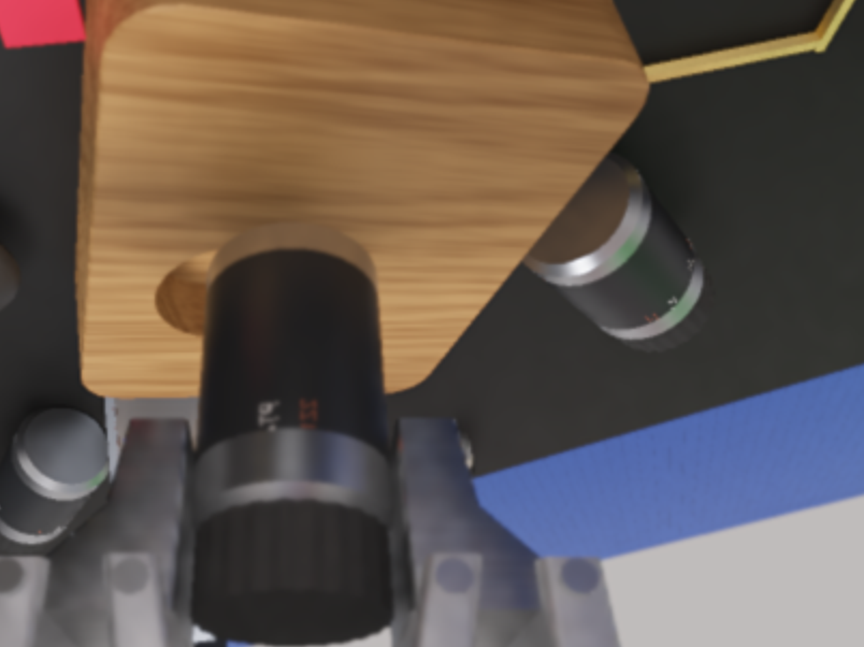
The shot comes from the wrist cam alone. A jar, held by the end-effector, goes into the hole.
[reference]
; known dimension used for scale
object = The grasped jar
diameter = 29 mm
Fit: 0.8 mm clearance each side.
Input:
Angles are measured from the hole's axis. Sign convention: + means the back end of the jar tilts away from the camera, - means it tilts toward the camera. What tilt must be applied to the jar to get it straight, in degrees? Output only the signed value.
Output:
+6
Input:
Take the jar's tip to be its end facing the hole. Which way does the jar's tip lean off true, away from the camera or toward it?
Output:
Away
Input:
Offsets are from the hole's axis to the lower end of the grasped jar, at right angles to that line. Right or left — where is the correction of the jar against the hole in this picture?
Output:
Left
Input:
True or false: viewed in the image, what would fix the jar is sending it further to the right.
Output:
False
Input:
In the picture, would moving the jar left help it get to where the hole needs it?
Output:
Yes
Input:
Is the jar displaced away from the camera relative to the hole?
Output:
No
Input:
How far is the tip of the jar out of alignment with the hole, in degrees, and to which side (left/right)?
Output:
9 degrees, right
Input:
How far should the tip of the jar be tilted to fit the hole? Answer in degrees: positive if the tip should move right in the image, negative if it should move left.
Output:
-9°
